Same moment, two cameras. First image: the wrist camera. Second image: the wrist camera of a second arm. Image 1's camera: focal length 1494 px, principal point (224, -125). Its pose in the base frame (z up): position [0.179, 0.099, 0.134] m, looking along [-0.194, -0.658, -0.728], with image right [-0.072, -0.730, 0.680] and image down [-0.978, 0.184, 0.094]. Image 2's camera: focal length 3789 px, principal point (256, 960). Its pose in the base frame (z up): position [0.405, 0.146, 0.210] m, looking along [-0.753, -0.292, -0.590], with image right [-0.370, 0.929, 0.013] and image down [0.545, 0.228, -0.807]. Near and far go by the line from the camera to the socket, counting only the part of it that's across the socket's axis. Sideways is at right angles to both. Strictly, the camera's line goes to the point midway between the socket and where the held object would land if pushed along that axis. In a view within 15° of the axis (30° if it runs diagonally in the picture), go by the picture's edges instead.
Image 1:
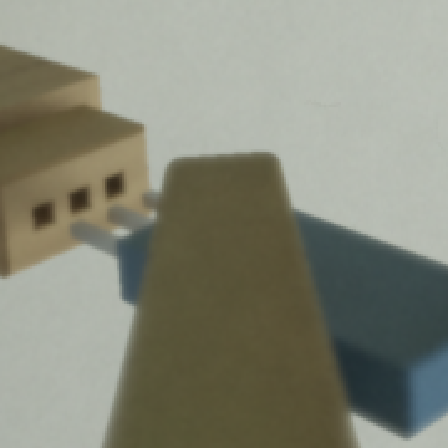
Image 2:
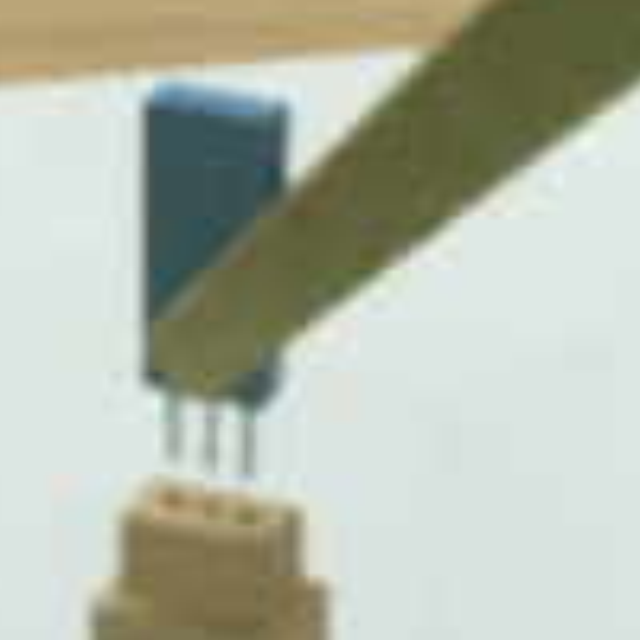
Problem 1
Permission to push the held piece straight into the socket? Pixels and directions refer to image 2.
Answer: Yes. It's lined up and straight, so slide it straight in.
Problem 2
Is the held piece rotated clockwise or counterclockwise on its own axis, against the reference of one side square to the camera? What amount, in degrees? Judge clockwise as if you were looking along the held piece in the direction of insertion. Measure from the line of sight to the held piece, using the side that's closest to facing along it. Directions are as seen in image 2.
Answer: Unclear from this view: somewhere between 42° clockwise and 9° clockwise. I'd look again from closer, or from another side.
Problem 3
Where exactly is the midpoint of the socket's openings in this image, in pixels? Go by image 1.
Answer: (80, 200)
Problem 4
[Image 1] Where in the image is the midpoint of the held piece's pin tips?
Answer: (112, 212)
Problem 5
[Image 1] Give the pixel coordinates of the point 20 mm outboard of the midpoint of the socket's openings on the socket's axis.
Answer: (257, 274)
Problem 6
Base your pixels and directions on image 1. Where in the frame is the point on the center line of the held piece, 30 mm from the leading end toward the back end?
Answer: (413, 340)
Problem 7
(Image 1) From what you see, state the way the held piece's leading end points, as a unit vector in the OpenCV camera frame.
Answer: [-0.67, -0.10, 0.73]
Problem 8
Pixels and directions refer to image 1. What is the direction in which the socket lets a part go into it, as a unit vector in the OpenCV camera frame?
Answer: [-0.68, -0.09, 0.73]
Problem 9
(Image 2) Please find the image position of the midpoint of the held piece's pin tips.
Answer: (210, 468)
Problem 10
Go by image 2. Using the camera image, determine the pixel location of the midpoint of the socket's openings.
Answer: (211, 508)
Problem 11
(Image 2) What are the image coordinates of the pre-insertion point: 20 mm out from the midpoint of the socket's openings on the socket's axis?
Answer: (212, 303)
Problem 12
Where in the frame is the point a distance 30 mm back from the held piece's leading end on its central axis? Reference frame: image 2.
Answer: (215, 150)
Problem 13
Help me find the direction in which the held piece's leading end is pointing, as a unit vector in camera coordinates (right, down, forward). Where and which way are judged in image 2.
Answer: [-0.02, 0.81, 0.59]
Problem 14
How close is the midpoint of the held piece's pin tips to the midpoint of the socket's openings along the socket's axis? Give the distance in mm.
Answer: 4 mm
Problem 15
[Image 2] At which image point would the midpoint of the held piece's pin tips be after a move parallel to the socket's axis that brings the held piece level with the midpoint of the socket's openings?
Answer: (210, 508)
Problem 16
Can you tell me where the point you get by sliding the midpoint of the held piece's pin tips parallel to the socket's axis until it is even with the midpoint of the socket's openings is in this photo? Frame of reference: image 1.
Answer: (80, 199)
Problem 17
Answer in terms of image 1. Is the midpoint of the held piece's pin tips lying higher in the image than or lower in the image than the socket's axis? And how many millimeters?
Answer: 0 mm
